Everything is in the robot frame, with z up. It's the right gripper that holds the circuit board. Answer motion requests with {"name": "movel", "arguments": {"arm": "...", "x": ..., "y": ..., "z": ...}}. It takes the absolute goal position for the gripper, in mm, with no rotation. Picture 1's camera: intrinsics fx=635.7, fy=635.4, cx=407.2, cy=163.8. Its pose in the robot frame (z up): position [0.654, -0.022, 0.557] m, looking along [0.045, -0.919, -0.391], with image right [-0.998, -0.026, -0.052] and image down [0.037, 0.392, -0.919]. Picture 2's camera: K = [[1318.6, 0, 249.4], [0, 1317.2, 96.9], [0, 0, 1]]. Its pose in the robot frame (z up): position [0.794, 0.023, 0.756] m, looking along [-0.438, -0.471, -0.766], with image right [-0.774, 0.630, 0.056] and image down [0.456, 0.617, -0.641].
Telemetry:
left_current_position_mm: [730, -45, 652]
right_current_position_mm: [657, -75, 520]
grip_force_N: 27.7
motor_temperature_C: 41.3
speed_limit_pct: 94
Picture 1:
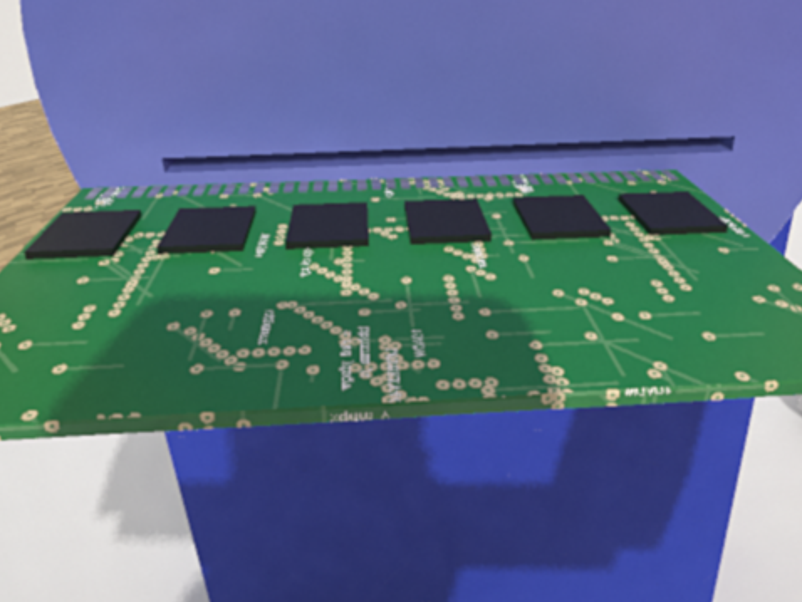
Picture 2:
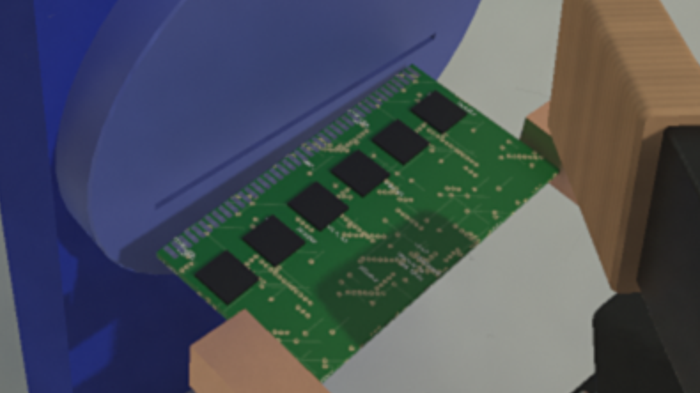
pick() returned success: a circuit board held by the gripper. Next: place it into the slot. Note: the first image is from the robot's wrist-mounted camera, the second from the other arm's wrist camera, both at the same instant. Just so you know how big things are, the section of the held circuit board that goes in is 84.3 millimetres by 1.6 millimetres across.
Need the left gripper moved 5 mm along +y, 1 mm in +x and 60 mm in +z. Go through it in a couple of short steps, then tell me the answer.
Now at [730, -45, 652]
Move by [1, 5, 60]
x: 730 + 1 = 731
y: -45 + 5 = -40
z: 652 + 60 = 712
Final answer: {"name": "movel", "arguments": {"arm": "left", "x": 731, "y": -40, "z": 712}}
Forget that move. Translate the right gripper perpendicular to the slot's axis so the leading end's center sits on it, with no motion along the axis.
{"name": "movel", "arguments": {"arm": "right", "x": 649, "y": -75, "z": 522}}
